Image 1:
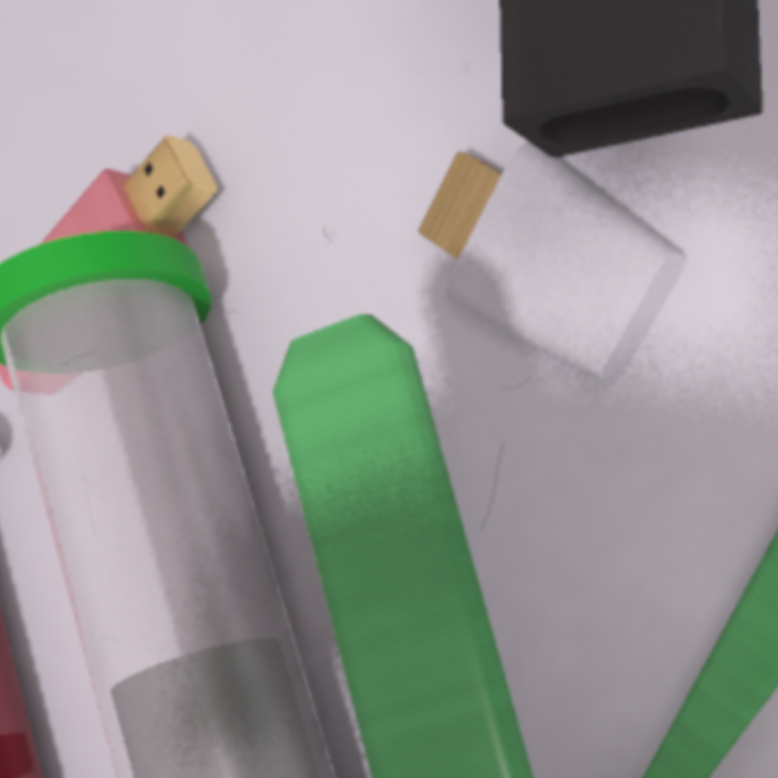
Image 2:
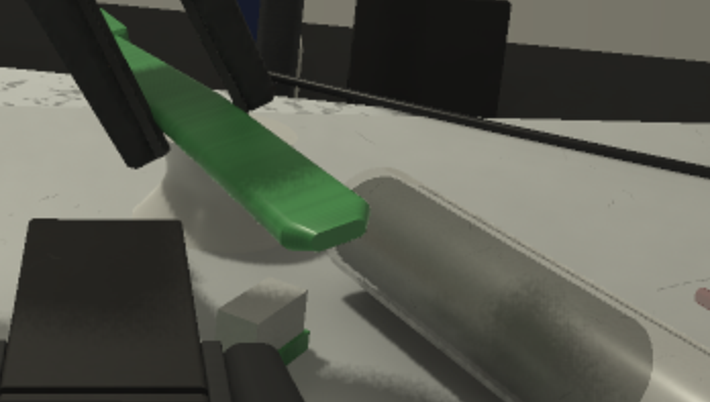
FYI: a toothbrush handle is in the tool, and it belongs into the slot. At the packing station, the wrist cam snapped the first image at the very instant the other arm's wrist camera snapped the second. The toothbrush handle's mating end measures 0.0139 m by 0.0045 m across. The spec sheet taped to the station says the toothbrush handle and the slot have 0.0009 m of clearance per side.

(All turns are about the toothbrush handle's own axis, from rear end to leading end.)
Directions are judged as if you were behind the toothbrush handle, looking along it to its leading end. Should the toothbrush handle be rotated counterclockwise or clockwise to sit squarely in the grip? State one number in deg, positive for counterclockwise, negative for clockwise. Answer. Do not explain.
-16.9
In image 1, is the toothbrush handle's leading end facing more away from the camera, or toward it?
away
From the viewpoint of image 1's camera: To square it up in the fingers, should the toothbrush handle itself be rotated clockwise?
yes
